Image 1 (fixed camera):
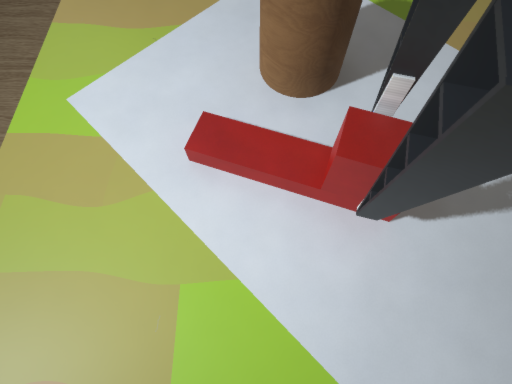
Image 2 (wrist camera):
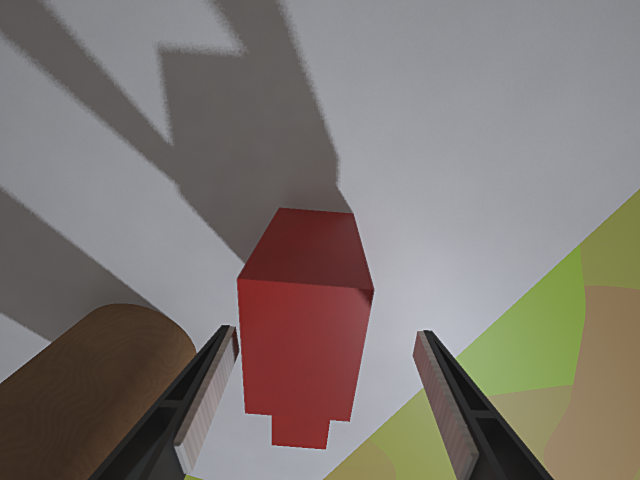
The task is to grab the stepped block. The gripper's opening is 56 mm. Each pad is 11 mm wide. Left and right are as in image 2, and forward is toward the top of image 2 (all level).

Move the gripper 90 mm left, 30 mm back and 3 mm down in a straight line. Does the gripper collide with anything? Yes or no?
Yes
